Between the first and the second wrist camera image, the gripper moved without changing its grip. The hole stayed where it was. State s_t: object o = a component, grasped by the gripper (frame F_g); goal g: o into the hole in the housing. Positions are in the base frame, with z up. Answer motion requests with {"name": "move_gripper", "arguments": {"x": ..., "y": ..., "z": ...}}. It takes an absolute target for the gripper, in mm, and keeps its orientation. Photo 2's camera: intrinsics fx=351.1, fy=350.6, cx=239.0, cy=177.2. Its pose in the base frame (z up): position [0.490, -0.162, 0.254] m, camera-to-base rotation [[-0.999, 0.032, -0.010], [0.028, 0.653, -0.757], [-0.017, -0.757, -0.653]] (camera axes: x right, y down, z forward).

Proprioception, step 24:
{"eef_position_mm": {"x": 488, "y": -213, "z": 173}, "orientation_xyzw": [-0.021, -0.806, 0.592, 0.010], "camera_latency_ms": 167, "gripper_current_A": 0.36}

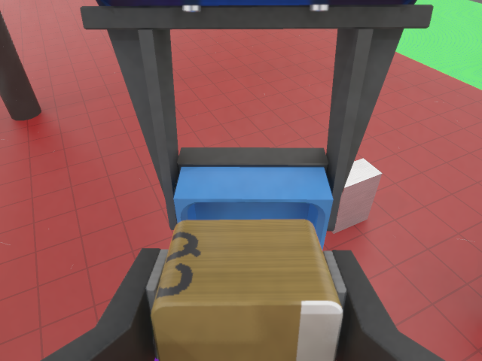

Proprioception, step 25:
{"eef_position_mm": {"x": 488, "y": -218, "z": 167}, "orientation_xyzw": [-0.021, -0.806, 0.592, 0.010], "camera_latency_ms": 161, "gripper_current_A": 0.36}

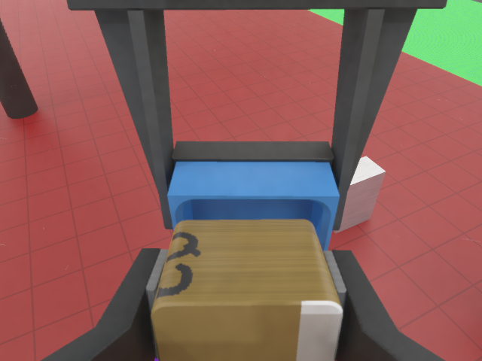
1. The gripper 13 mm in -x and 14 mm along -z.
{"name": "move_gripper", "arguments": {"x": 475, "y": -218, "z": 153}}

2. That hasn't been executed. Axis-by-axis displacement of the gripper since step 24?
{"x": 0, "y": -5, "z": -6}

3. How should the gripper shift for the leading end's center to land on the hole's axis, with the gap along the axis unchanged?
{"name": "move_gripper", "arguments": {"x": 486, "y": -218, "z": 166}}
